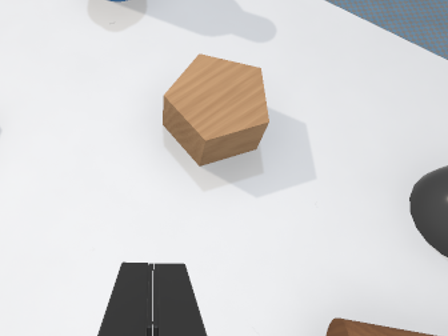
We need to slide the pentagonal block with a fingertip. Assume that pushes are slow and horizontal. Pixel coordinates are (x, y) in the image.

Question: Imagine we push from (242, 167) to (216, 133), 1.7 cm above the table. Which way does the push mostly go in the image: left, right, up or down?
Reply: up

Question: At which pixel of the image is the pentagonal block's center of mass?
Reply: (215, 110)

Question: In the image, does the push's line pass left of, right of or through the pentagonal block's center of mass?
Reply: Left of it

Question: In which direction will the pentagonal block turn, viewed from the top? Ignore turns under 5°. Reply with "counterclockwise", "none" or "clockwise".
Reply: clockwise
